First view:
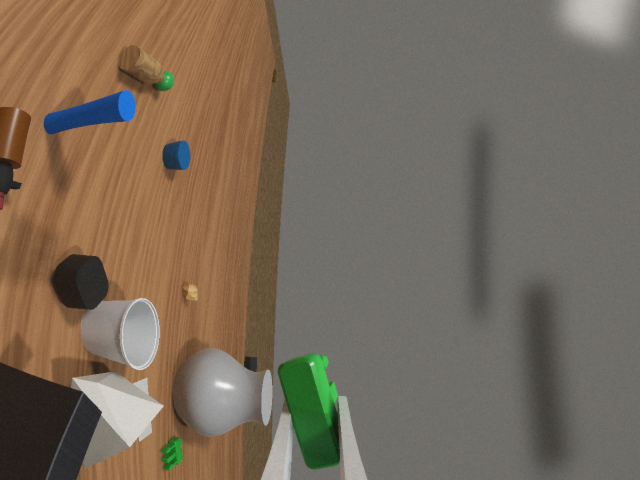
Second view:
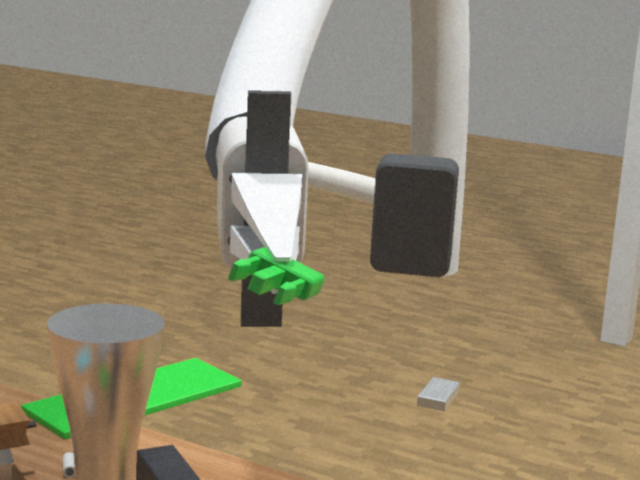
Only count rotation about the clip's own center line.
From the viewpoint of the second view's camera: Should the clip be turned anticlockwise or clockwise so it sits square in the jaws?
anticlockwise
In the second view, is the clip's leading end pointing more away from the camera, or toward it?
toward
